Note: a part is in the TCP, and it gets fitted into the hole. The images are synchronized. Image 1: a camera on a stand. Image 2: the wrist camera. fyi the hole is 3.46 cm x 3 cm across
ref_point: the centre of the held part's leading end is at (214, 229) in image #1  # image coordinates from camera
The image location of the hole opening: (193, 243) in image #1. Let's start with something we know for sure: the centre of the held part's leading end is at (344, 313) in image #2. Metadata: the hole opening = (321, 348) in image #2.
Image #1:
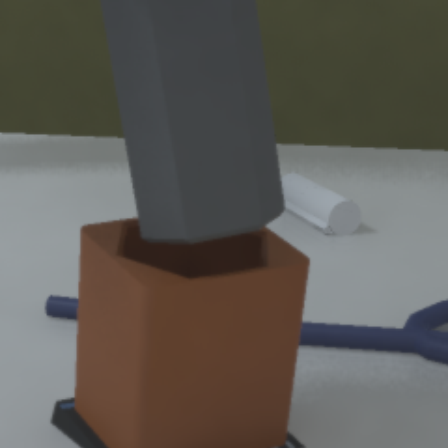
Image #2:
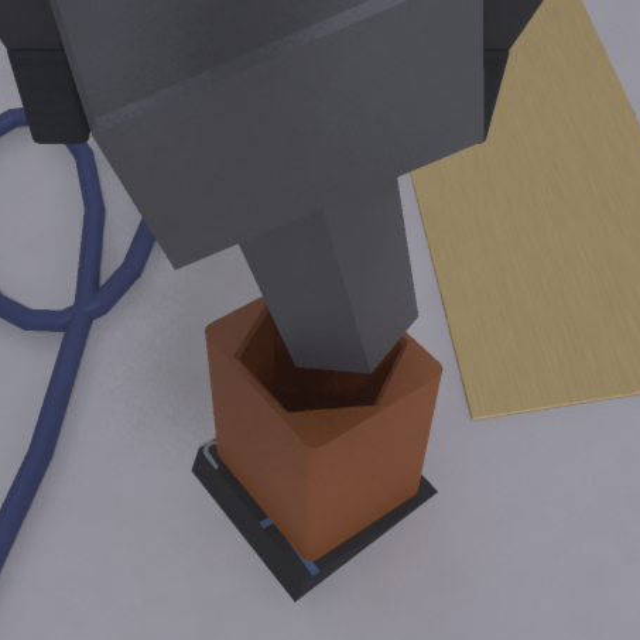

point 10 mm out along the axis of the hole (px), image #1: (197, 199)
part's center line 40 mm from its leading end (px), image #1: (183, 33)
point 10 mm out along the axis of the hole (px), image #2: (322, 316)
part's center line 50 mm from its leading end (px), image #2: (299, 169)
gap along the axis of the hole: 6 mm
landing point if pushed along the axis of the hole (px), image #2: (343, 332)
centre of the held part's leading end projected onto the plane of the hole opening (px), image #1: (212, 254)
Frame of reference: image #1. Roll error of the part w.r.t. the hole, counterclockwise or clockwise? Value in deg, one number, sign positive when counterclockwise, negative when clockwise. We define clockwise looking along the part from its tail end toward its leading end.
-18
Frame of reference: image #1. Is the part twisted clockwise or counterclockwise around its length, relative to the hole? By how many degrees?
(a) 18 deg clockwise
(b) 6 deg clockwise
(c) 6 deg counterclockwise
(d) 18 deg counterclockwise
a
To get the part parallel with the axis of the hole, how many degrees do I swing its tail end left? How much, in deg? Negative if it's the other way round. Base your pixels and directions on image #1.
-14
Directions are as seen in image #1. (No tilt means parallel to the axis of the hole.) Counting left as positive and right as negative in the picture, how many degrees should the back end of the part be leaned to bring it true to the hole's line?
-14°
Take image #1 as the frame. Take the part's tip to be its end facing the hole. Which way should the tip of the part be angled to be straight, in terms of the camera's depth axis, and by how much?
Away from the camera, 13°
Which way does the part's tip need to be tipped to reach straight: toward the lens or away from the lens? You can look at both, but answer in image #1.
Away from the lens, by 13°.
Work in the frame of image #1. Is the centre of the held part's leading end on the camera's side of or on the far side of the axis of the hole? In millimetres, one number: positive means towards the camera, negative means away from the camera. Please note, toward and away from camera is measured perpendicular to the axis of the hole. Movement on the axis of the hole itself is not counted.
+5
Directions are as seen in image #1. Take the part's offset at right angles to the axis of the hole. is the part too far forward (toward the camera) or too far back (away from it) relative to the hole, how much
too far forward, 5 mm
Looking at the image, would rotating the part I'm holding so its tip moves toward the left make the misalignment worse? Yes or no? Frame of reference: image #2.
No
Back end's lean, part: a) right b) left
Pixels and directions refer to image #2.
b
